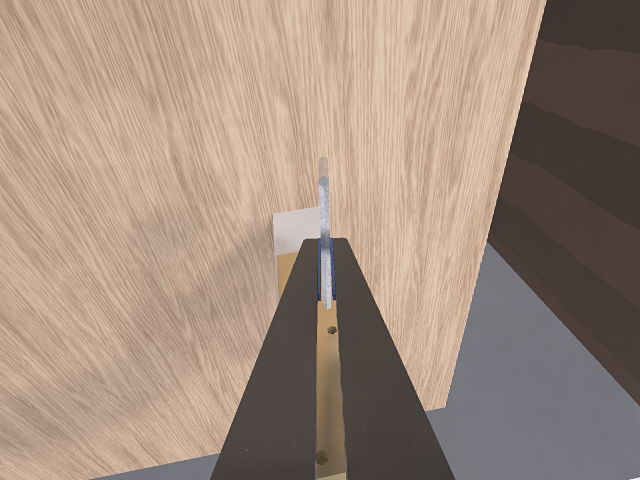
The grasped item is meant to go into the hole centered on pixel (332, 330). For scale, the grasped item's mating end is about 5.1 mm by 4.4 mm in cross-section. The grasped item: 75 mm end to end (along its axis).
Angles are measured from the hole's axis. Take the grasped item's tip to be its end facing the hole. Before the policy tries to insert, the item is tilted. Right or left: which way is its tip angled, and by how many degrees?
Left, 5.0 degrees
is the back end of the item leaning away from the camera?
yes
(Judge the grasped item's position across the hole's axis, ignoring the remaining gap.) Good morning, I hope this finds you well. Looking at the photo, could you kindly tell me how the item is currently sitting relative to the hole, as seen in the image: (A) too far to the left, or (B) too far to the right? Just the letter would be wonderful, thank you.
A
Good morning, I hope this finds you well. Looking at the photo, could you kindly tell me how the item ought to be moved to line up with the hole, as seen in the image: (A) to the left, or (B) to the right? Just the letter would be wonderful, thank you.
B
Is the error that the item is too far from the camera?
Yes
